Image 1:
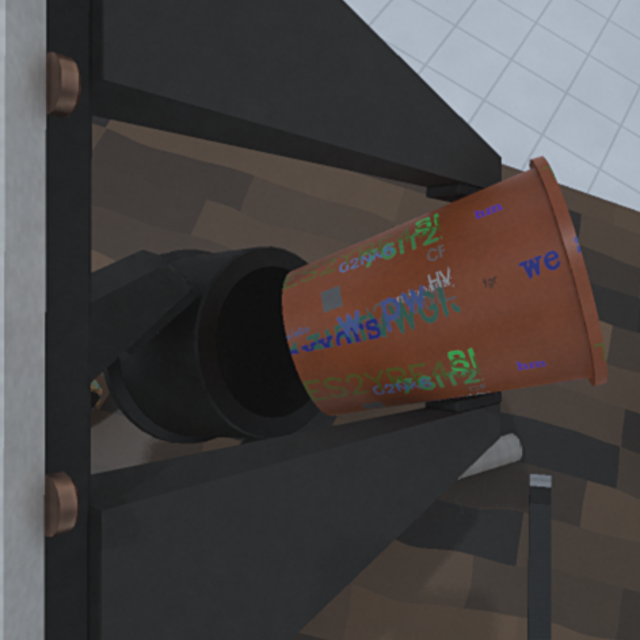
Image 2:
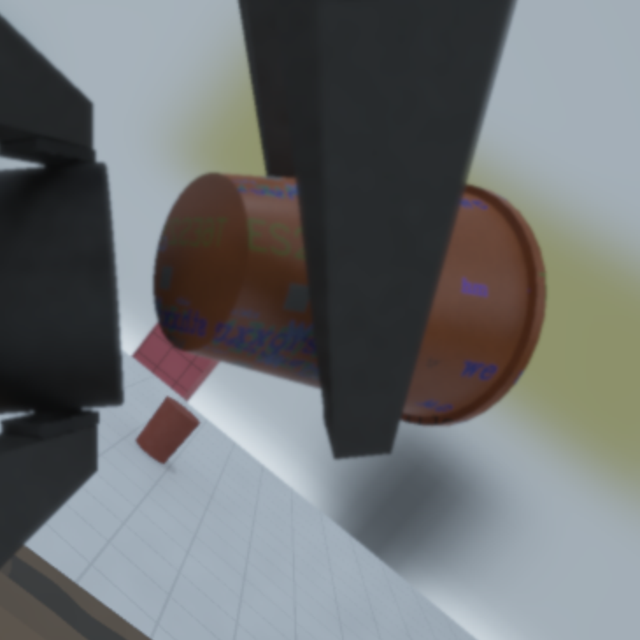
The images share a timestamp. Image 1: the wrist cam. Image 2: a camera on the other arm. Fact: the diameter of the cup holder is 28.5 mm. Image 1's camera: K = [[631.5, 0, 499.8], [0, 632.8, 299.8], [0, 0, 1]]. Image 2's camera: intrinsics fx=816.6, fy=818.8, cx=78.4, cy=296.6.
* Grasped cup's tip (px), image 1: [315, 342]
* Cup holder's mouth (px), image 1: [278, 341]
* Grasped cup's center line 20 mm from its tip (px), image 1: [424, 311]
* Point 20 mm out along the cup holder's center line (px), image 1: [363, 337]
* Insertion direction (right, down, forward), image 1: [-0.90, 0.07, 0.43]
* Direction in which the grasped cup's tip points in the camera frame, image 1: [-0.96, 0.27, 0.02]
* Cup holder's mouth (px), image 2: [114, 284]
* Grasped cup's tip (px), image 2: [196, 261]
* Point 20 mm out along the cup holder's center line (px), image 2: [249, 274]
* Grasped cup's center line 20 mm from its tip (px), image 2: [306, 281]
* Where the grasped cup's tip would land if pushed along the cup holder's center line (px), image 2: [114, 267]
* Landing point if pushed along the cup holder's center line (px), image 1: [265, 344]

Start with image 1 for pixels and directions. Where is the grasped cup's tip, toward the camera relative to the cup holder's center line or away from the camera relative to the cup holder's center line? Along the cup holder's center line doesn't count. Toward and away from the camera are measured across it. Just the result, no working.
Toward

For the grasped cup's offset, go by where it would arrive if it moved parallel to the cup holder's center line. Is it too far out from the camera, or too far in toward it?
Too far in toward the camera, 3.2 mm.

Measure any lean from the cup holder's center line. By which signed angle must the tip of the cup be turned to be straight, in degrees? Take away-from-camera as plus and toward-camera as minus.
+24°

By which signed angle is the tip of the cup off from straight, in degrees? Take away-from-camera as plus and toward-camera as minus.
-24°

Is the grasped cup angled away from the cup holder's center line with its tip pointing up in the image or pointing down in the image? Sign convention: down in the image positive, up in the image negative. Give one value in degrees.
13

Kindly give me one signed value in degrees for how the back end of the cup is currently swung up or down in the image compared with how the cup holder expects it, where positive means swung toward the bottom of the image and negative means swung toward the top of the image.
-13°

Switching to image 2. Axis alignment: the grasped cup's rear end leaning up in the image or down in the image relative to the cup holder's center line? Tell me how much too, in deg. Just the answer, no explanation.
Down, 12°

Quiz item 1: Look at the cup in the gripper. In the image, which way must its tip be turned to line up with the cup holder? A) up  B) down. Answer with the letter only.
B

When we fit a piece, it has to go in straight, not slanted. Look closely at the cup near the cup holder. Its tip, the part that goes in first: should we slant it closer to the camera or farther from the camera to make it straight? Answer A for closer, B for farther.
B
